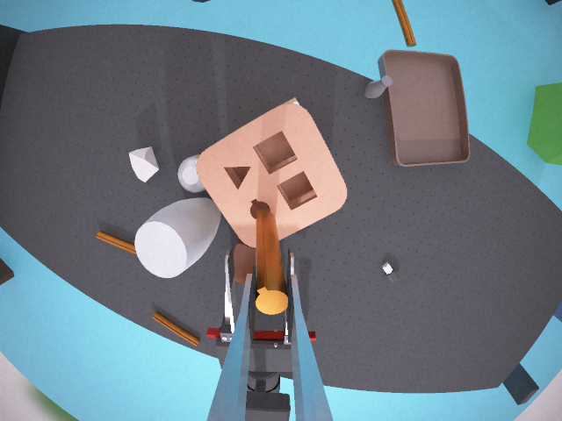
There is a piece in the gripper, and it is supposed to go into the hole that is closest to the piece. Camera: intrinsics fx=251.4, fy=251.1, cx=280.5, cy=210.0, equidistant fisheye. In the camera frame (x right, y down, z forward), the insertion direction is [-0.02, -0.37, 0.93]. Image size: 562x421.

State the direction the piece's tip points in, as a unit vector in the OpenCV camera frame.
[-0.08, -0.36, 0.93]
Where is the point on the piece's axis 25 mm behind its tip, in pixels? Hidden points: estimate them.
(266, 233)
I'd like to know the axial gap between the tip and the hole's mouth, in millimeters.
1.3
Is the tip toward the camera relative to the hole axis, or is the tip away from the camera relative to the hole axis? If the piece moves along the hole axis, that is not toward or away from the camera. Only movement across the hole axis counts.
Away
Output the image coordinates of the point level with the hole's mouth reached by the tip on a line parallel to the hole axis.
(265, 219)
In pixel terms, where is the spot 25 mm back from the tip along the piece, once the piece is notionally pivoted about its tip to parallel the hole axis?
(264, 233)
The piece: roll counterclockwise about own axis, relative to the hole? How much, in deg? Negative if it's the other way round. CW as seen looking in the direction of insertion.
0
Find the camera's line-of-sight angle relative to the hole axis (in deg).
22
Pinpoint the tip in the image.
(265, 220)
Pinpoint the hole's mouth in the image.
(260, 211)
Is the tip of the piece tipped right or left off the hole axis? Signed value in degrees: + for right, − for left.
-4
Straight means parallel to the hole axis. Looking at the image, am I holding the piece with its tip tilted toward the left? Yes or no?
Yes
